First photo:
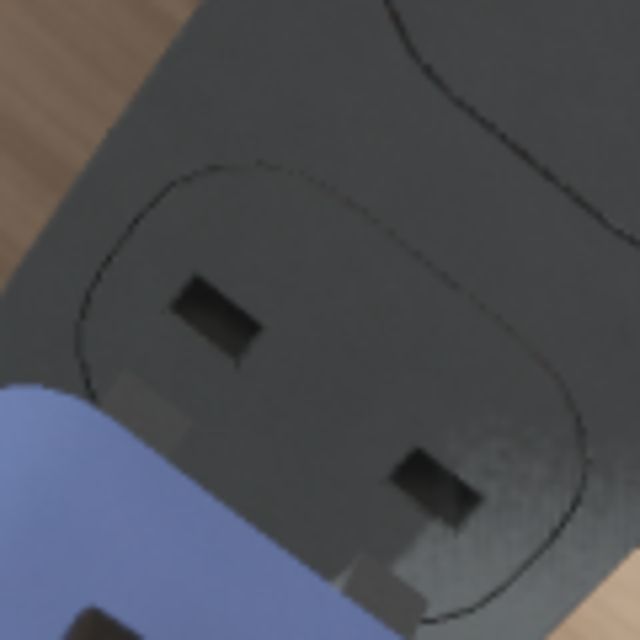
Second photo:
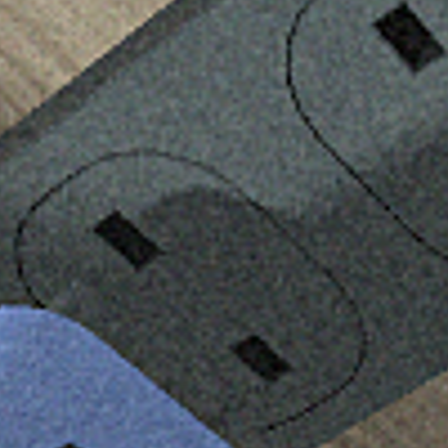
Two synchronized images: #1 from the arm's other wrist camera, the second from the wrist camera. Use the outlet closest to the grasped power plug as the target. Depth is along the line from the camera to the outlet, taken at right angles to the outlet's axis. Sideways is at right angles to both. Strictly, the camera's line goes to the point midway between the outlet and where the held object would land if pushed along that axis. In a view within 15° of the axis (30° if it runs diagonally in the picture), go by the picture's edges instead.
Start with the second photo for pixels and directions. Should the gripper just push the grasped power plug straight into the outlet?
Yes. It's lined up and straight, so push it straight in.
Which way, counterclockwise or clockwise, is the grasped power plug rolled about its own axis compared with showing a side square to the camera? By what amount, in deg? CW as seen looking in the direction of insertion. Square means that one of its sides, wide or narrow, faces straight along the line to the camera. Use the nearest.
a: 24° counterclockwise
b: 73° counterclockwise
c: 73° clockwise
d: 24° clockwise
d
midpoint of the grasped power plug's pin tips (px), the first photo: (267, 498)
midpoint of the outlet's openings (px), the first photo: (324, 406)
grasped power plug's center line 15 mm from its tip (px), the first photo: (195, 621)
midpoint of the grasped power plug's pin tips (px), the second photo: (166, 367)
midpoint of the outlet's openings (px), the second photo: (195, 303)
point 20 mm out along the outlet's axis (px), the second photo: (147, 405)
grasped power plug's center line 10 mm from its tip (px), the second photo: (140, 423)
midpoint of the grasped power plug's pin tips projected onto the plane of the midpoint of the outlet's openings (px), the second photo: (196, 303)
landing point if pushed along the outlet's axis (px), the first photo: (323, 405)
